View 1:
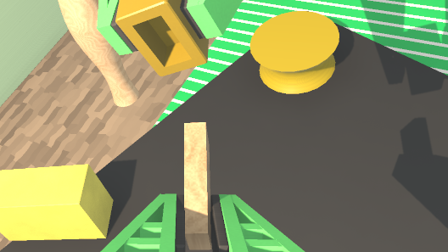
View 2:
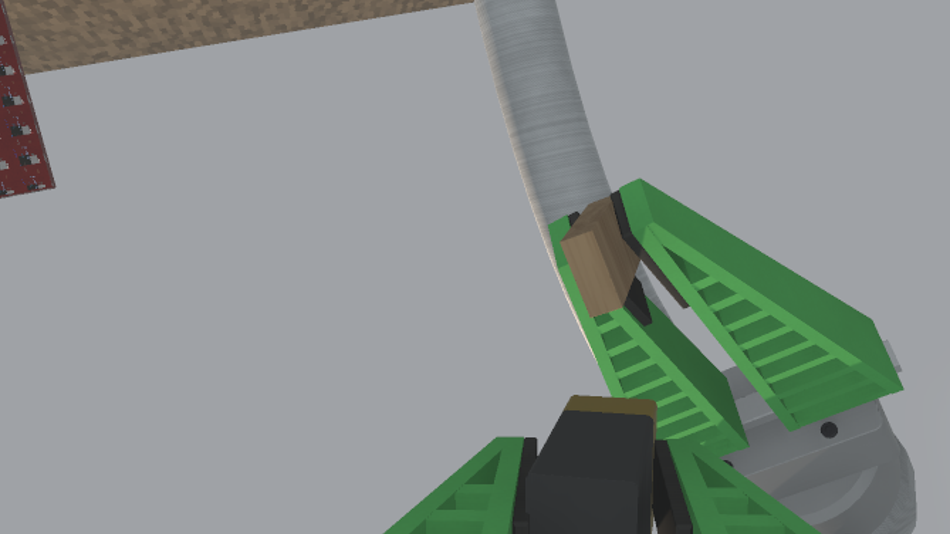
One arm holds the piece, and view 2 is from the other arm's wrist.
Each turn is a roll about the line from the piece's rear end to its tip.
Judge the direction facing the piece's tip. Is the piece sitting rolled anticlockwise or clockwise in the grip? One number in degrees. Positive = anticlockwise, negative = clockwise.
-7

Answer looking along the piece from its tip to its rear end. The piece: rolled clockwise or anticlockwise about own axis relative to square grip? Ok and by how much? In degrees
7° clockwise

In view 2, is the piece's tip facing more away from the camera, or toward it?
Toward

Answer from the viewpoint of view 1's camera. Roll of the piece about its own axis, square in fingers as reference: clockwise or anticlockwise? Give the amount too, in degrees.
7° anticlockwise

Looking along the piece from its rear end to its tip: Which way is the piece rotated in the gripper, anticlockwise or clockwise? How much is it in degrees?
7° anticlockwise
